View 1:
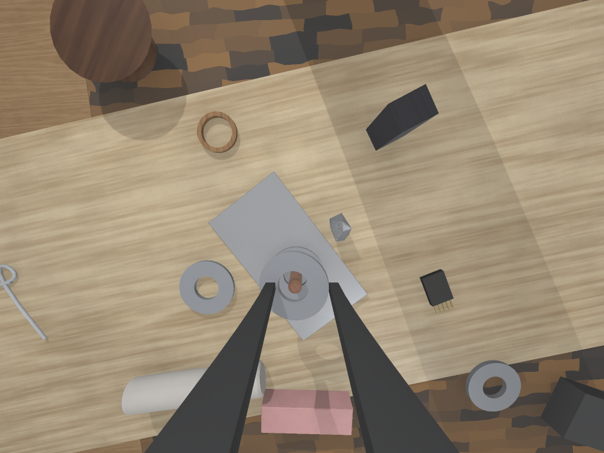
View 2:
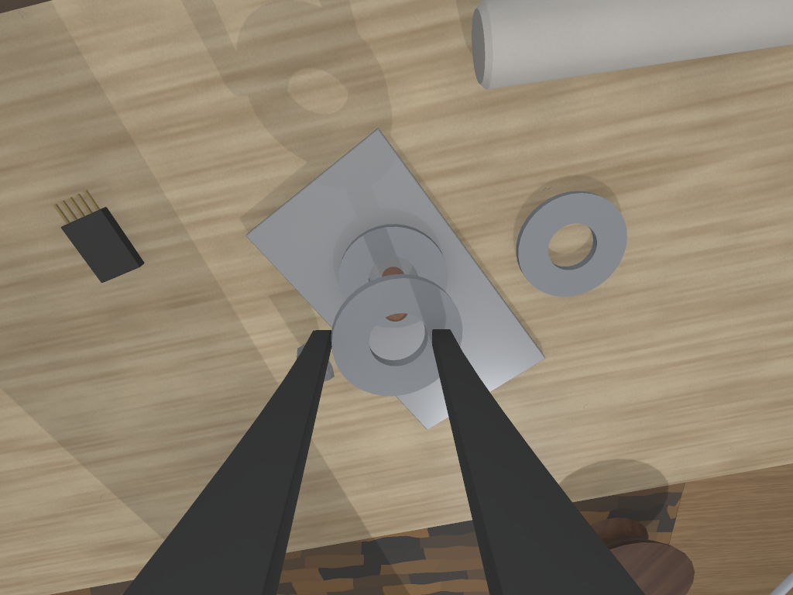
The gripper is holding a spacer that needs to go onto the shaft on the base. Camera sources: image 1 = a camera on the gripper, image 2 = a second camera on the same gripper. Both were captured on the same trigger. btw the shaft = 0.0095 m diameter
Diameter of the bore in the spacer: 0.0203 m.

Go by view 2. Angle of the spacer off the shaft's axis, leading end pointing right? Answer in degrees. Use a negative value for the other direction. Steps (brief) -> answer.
Leading end at [396, 334]
10 mm back along its center line: [402, 349]
If it were straight, that would be at [397, 349]
The difference has a component of 5.1 px right
At about 3.06 px/mm, that's 5.1 / 3.06 = 1.7 mm
Its tail end leans asin(1.7 / 10) = 10° that way, so its leading end points left
=> -10
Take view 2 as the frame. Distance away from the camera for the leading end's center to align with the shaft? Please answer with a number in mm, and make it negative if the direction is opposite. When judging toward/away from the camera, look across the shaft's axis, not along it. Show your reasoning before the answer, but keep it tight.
View 2: leading end at [396, 334], shaft at [395, 311]
View 1: leading end at [294, 284], shaft at [294, 287]
Let g be the gap along the axis, d the offset away from view 2's camera, and s the offset to the right in view 2
s ≈ -0.2 mm
In view 2 it looks 7.9 mm out along the axis: 0.45 g + 0.89 d = 7.9
In view 1 it looks -2.0 mm out along the axis: 0.34 g - 0.93 d + 0.14 s = -2.0
Solving: g = 7.8 mm, d = 5.0 mm
=> -5.0
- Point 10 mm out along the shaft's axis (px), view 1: [294, 293]
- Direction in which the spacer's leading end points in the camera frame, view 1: [0.17, -0.11, 0.98]
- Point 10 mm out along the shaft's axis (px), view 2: [396, 325]
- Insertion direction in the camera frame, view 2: [-0.03, -0.42, 0.91]
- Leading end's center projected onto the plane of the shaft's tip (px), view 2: [395, 324]
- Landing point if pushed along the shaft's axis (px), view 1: [294, 280]
